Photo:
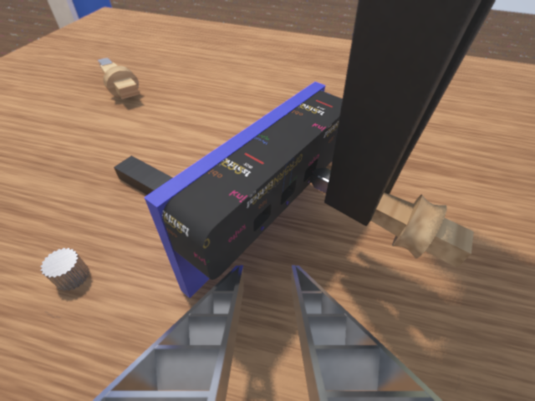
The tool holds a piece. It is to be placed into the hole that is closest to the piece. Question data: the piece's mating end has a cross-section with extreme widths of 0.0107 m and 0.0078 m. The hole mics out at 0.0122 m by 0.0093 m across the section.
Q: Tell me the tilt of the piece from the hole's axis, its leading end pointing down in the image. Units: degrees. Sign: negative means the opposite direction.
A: 1
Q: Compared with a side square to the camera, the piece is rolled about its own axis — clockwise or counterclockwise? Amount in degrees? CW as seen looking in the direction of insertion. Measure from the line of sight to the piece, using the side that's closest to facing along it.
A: Counterclockwise, 35°
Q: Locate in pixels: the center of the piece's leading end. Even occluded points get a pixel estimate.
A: [313, 174]
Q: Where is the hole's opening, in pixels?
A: [310, 170]
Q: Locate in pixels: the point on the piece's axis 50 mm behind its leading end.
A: [409, 221]
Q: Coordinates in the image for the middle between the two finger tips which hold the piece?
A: [357, 198]
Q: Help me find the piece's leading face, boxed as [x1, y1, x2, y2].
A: [309, 167, 316, 180]
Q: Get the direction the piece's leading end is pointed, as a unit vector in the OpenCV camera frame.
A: [-0.83, -0.46, 0.31]
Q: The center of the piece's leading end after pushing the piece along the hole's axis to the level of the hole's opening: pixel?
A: [310, 172]
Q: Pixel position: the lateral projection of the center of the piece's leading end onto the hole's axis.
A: [313, 171]
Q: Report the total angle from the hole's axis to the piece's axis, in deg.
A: 4°
